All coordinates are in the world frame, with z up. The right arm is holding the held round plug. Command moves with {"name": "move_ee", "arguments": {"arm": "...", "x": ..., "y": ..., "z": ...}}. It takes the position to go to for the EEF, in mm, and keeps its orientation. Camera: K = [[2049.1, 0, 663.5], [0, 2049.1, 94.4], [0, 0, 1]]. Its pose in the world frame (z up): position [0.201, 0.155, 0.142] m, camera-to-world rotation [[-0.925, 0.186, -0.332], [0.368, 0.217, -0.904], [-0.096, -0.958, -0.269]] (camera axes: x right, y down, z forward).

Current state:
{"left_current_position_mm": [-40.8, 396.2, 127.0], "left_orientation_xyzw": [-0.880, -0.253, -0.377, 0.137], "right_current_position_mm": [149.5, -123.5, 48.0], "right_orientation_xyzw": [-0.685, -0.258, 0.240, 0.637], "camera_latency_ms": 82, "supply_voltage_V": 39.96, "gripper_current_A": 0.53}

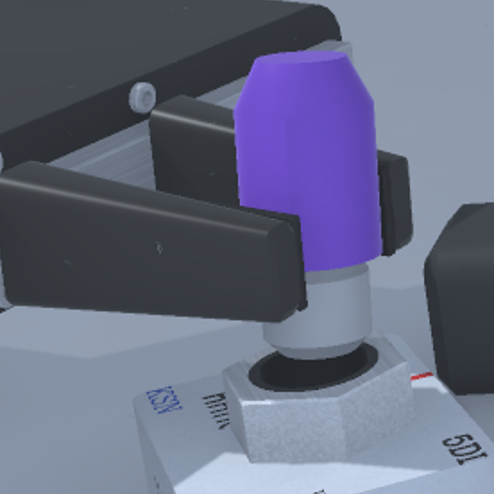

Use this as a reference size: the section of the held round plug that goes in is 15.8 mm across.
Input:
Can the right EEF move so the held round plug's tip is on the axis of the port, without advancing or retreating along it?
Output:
{"name": "move_ee", "arguments": {"arm": "right", "x": 150.8, "y": -122.6, "z": 48.0}}
